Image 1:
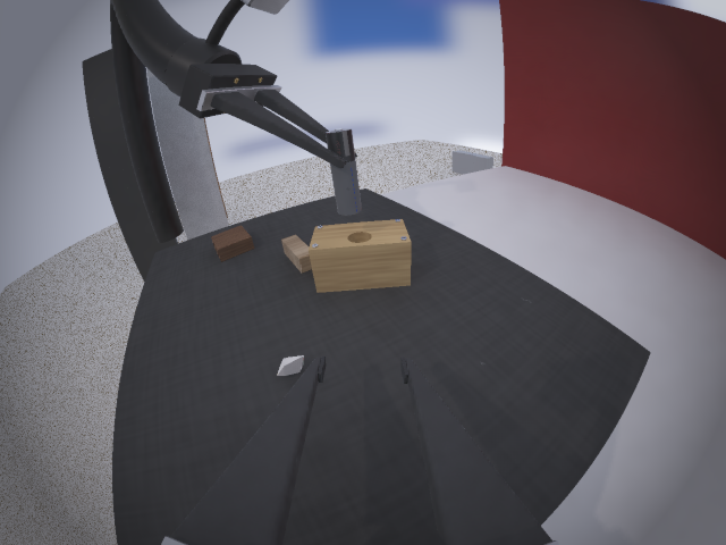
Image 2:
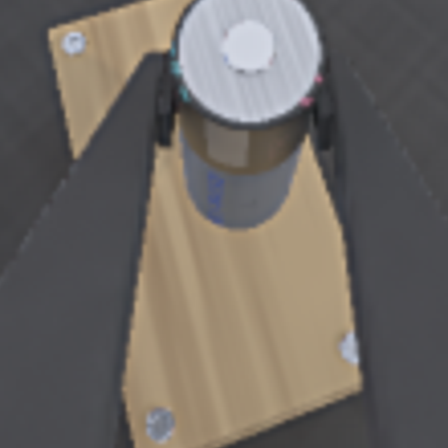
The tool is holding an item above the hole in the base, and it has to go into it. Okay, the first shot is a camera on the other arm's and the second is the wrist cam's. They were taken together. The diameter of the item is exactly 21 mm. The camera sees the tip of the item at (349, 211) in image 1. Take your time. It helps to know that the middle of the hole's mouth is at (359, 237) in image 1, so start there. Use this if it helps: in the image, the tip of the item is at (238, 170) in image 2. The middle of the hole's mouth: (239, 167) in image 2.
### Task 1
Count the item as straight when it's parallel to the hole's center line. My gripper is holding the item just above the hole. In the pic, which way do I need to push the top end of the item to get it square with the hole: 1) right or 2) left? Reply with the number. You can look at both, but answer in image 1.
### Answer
1
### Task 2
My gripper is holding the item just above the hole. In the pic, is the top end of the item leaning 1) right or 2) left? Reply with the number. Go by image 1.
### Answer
2
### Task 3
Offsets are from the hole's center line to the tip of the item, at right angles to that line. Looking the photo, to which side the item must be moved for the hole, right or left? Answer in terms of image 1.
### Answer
Right
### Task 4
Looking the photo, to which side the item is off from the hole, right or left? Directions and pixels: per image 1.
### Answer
Left
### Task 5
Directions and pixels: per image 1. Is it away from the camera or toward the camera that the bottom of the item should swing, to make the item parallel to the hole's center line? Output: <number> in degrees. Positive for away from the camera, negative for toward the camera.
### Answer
-1
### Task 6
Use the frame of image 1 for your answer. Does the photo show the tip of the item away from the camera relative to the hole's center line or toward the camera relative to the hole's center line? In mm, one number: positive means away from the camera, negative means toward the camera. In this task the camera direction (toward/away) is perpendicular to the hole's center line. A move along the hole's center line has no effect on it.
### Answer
2.4
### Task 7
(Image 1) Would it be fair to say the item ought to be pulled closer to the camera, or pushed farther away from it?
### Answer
pulled
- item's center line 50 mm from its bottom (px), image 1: (341, 154)
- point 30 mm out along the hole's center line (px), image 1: (356, 205)
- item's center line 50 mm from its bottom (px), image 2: (245, 93)
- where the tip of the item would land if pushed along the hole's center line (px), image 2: (238, 200)
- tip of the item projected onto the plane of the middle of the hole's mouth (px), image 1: (352, 236)
